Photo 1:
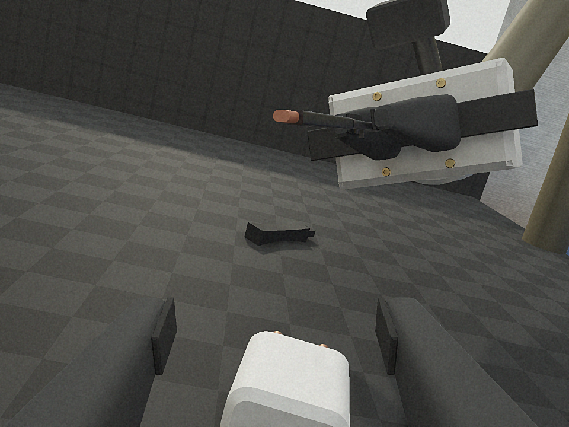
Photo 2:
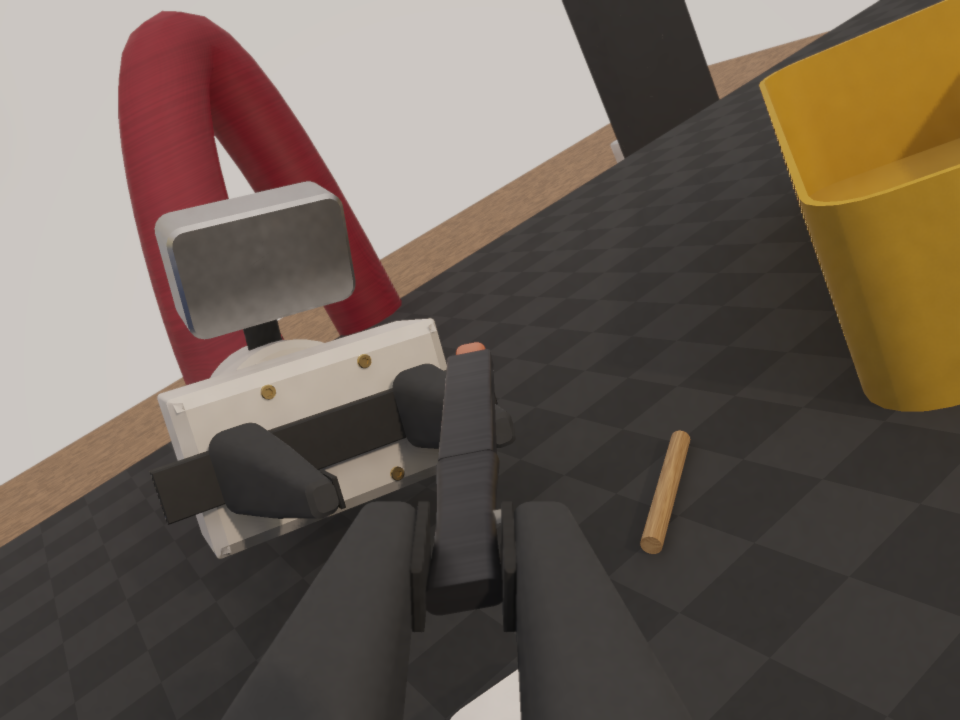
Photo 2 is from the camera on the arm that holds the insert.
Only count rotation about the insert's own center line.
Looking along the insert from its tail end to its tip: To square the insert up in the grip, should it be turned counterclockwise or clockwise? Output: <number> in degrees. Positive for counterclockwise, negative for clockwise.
-12.0

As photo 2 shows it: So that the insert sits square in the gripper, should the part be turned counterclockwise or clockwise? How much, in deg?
12.0° clockwise
